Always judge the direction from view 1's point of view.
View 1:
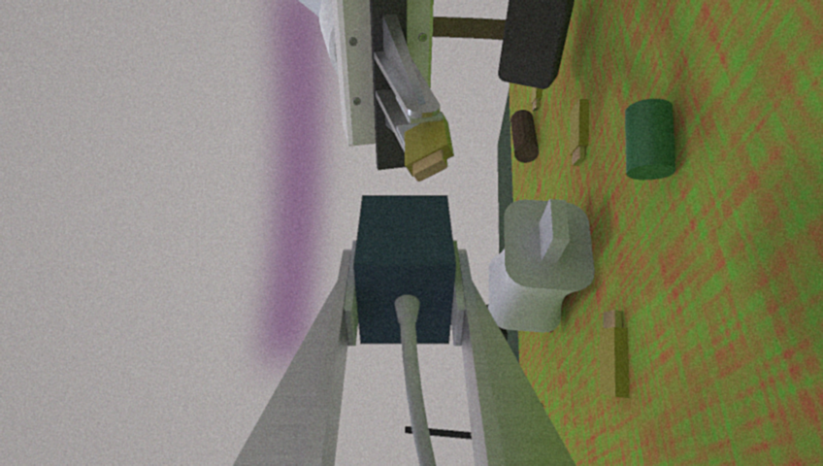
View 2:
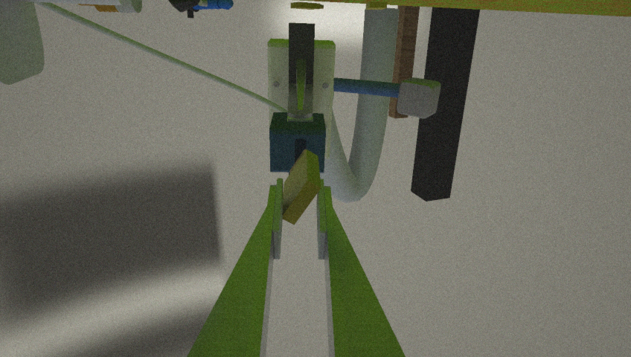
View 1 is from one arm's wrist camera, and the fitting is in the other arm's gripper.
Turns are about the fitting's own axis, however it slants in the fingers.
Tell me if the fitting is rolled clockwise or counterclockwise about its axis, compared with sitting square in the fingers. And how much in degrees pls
Counterclockwise, 31°
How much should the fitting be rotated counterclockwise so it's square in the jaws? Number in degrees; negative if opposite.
-31
